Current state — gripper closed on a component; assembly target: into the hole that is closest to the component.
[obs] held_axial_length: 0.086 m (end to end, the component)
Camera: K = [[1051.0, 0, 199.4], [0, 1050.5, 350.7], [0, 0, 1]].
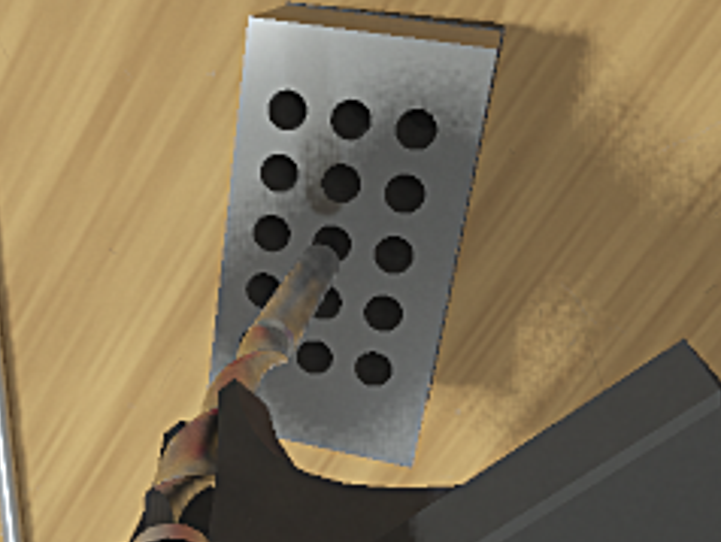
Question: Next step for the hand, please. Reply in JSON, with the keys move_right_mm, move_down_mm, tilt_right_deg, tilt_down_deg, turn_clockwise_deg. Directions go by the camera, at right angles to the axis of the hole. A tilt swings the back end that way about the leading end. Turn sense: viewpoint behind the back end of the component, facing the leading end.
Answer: {"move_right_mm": 0.0, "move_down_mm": 0.0, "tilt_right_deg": 0, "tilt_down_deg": 0, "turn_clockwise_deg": 0}
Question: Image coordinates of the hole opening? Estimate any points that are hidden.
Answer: (331, 244)
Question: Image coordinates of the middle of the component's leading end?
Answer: (320, 262)
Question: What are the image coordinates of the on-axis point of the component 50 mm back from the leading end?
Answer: (249, 375)
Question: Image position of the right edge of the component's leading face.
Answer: (336, 264)
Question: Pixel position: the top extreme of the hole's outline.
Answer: (332, 225)
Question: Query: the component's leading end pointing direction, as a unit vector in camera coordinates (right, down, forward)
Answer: [0.28, -0.36, 0.89]
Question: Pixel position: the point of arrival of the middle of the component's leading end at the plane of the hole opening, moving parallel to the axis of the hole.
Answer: (331, 244)
